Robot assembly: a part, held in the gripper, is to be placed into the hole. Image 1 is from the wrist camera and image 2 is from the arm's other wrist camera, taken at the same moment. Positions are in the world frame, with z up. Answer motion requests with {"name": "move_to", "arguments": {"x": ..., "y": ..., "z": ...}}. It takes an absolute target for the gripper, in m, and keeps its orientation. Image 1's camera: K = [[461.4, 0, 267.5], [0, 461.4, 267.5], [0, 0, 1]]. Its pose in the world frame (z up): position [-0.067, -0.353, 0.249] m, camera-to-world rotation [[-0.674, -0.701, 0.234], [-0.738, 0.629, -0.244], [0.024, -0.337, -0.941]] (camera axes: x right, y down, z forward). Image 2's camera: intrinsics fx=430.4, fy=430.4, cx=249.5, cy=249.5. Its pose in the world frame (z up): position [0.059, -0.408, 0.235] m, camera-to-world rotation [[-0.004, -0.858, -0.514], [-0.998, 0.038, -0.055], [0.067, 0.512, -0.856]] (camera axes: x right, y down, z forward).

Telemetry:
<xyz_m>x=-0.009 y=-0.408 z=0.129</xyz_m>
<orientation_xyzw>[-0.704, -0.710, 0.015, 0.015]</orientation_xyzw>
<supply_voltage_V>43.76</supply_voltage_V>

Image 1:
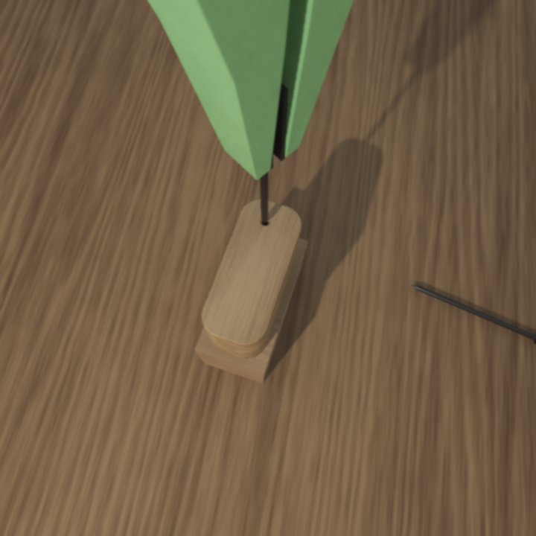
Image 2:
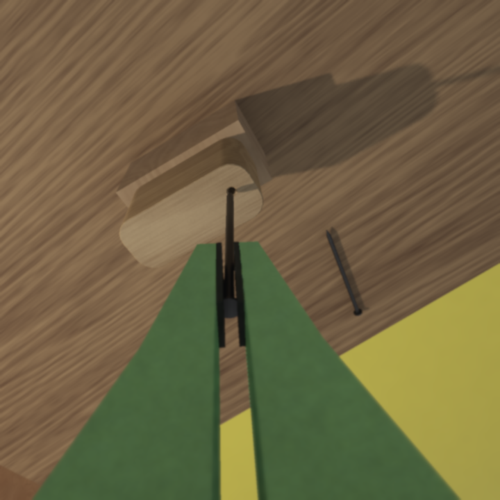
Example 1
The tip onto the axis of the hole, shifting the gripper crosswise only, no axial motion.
{"name": "move_to", "arguments": {"x": -0.009, "y": -0.409, "z": 0.129}}
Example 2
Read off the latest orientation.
[-0.704, -0.710, 0.015, 0.015]
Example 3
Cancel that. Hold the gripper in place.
{"name": "move_to", "arguments": {"x": -0.009, "y": -0.408, "z": 0.129}}
